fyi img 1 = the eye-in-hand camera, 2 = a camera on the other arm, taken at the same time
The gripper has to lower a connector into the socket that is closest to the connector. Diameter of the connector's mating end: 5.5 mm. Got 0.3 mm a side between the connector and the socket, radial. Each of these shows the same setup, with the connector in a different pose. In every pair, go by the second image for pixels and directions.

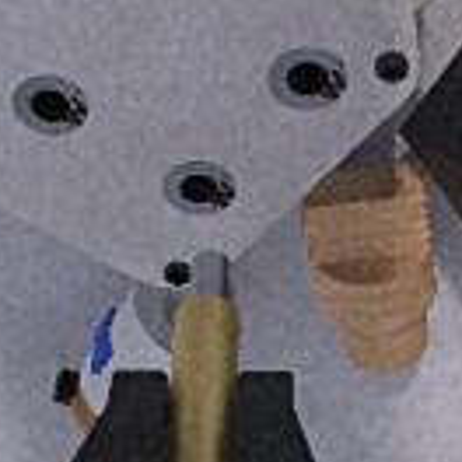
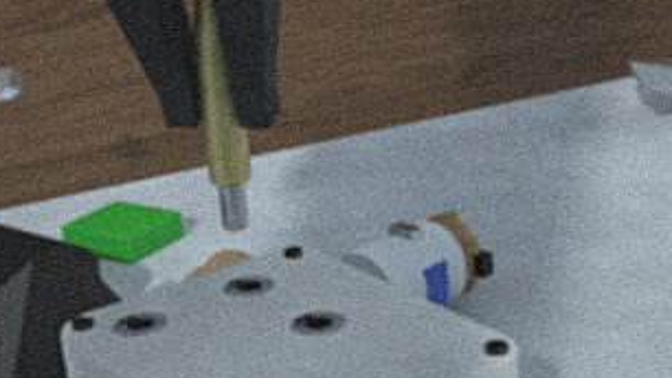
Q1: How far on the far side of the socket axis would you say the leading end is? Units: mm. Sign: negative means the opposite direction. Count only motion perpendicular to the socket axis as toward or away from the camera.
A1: 2.7

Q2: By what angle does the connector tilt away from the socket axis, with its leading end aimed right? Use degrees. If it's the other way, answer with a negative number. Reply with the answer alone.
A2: 0

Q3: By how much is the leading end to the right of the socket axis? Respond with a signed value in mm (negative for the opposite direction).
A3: -1.3
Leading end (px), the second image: x=236, y=228

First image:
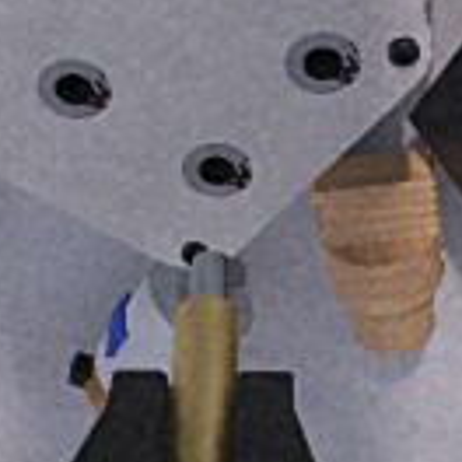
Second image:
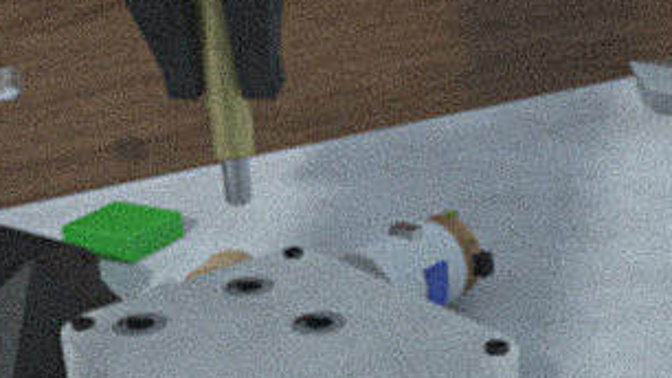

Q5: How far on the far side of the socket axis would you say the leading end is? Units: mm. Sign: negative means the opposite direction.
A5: -0.1

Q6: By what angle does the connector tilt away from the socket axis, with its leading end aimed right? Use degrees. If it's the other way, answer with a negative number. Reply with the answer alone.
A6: 0

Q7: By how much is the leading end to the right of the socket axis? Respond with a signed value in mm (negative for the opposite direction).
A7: 0.0
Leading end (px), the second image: x=239, y=202
